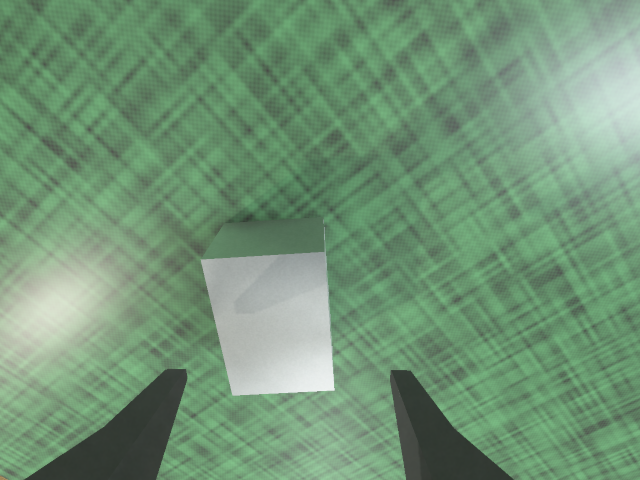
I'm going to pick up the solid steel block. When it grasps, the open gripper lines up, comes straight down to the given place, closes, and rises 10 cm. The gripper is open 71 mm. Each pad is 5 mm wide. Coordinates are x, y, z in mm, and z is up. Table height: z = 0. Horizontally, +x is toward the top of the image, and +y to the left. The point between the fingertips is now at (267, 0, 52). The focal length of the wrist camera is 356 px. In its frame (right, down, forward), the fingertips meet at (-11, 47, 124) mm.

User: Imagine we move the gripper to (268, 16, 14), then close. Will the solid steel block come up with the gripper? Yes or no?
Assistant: Yes

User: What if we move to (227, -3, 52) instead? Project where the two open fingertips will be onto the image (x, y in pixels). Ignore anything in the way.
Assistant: (208, 449) and (388, 450)
